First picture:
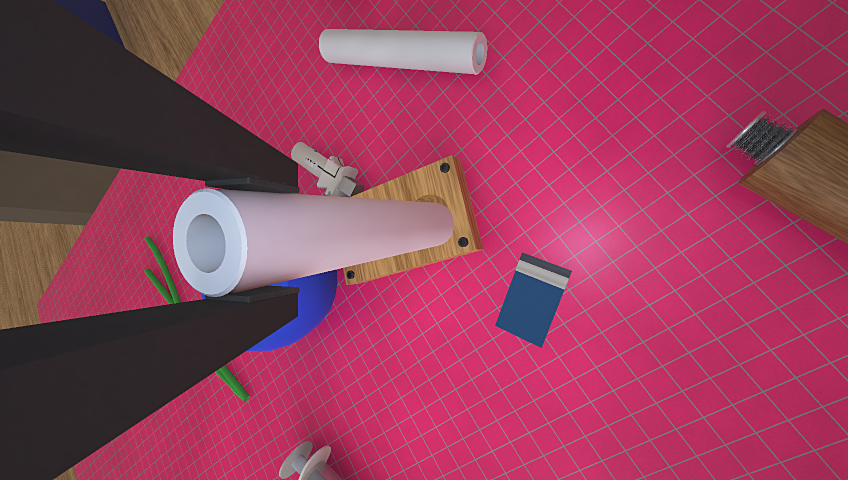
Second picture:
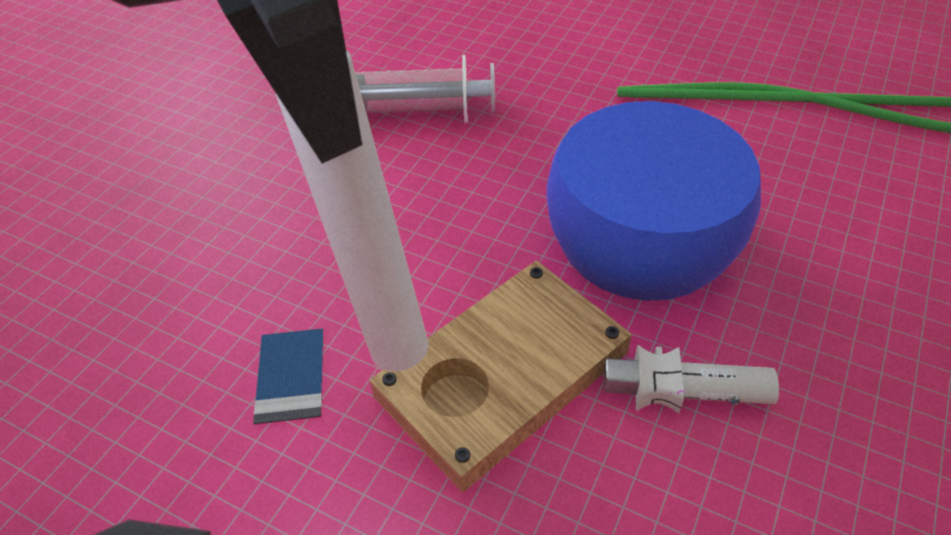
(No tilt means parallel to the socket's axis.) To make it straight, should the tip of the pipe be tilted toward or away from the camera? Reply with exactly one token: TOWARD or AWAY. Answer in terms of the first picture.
TOWARD
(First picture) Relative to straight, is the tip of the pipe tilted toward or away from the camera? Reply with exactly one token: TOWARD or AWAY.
AWAY
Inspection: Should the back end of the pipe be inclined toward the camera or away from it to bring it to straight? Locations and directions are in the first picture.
The back end should be inclined 4.5° away from the camera.
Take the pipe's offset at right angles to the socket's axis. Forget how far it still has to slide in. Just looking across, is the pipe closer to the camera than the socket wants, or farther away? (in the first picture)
closer
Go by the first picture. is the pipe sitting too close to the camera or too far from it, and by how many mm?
too close to the camera, 17.6 mm
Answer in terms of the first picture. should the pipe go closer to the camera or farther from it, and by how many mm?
farther from the camera, 17.6 mm
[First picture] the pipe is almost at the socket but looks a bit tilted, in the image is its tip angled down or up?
its tip is angled up.
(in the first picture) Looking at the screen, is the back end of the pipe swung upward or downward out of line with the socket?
downward
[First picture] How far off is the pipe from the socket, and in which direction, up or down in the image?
3.2 mm down
